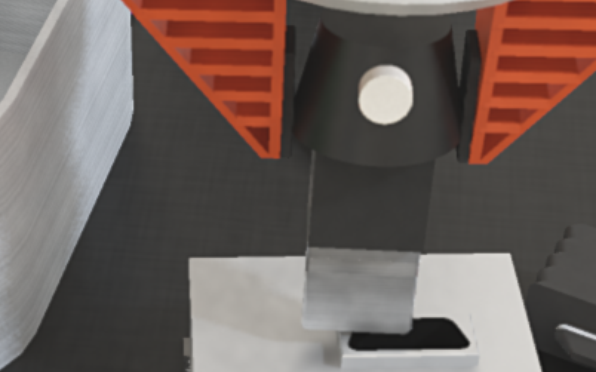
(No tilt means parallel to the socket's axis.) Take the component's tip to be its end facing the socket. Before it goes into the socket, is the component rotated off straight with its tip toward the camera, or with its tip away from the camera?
It's rotated with its tip toward the camera.
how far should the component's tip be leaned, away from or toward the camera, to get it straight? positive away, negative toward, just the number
+5°
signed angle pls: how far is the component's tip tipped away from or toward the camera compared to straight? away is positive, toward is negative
-5°
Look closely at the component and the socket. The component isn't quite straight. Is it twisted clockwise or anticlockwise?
clockwise
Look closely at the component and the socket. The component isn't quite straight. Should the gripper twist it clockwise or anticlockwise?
anticlockwise
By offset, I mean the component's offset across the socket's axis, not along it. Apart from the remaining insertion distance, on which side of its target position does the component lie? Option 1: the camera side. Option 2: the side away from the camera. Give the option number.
2
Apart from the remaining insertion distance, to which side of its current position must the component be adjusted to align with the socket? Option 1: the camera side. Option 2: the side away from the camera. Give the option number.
1
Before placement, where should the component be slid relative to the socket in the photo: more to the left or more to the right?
It should be slid more to the right.
